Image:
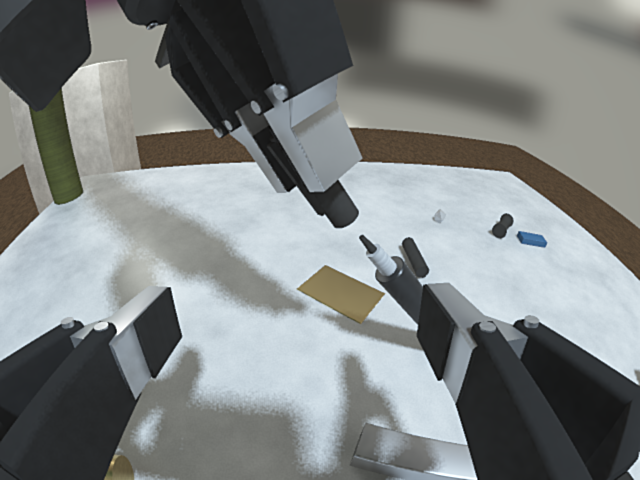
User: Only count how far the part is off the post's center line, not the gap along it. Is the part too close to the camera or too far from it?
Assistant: Too far
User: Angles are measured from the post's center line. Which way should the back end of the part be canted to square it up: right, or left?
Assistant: It should be canted left.
